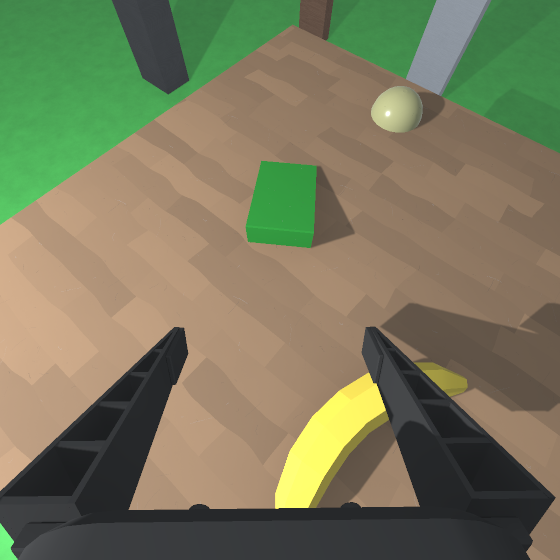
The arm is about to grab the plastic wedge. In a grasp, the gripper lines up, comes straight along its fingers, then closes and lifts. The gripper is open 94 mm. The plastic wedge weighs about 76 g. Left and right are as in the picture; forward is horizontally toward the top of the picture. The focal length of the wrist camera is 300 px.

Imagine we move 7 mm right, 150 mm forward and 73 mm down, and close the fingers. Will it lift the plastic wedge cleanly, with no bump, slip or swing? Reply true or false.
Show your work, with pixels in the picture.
Open fingertips: (234, 201) and (332, 201)
Their height above the table: 13 mm
Way in: clear.
The fingers overlap it by 25 mm from their tips.
Width at the pads: 61 mm
Once gripped, the pads press on it about 5° from head-on.
Weight: about 76 g
Center of mass: (283, 207)
The pads can hold that.
Answer: true
